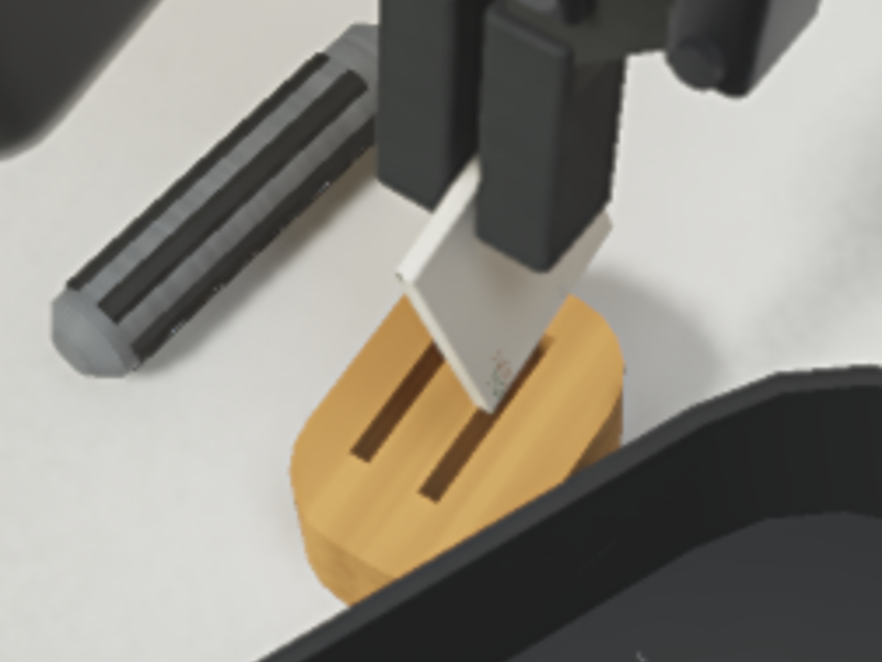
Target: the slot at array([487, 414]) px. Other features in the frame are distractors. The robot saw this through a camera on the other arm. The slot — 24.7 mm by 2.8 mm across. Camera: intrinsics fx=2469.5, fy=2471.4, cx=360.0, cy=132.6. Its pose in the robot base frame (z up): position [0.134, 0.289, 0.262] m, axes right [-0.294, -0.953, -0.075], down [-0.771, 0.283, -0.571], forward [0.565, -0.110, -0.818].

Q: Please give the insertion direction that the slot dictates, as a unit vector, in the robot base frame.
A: [0.00, 0.00, -1.00]
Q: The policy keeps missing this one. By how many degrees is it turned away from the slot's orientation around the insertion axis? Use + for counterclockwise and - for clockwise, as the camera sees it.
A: -1.7°
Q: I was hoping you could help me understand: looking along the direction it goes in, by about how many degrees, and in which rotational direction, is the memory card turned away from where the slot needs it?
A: 1.7° clockwise
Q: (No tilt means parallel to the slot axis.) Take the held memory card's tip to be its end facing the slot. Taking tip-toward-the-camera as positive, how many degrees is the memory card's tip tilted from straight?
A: -5.1 degrees
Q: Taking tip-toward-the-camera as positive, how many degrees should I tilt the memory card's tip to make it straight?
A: 5.1 degrees
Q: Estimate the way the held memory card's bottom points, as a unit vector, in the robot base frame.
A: [0.02, -0.22, -0.97]
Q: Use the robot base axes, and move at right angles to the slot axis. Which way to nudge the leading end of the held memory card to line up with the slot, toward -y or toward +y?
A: +y
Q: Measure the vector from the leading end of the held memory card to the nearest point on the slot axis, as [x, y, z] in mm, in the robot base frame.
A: [2.2, 6.4, 0.0]
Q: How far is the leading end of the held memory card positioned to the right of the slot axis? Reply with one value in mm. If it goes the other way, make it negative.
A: 6.8
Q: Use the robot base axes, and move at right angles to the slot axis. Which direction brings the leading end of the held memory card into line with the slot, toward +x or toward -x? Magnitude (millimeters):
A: +x, 2.2 mm
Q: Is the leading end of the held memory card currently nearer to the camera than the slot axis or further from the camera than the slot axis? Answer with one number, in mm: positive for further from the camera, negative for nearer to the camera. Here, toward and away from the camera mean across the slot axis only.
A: -0.2
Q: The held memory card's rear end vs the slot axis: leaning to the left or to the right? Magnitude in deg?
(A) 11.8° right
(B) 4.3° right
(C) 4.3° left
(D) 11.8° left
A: D
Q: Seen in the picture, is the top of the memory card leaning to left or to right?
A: left
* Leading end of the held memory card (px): (545, 315)
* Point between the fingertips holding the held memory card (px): (493, 190)
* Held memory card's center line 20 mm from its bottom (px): (501, 231)
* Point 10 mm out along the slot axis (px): (484, 370)
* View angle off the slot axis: 28.4°
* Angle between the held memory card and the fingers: 19.2°
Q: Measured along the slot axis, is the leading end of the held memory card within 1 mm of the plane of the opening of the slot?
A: No
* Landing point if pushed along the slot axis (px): (548, 413)
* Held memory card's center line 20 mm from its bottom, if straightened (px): (542, 211)
